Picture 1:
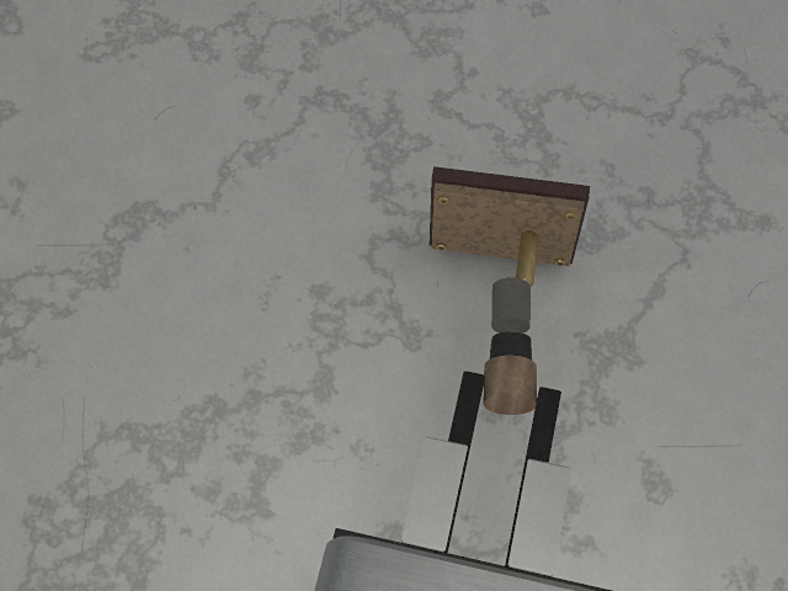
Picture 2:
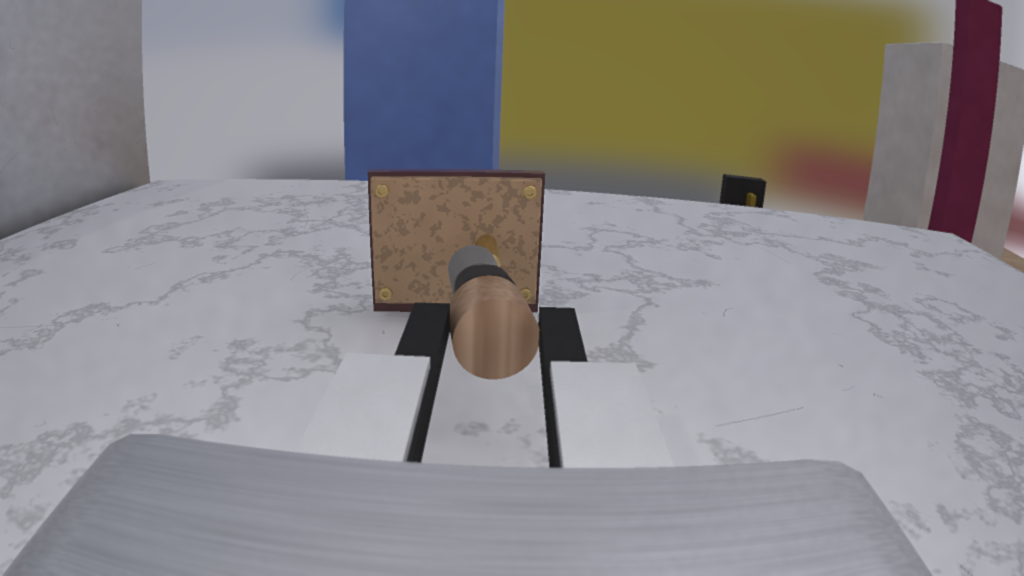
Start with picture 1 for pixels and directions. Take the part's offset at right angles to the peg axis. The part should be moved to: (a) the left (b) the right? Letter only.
b

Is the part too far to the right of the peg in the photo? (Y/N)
N

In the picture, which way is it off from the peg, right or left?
left

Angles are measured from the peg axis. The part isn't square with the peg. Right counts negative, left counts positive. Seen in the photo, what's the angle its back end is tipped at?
-6°
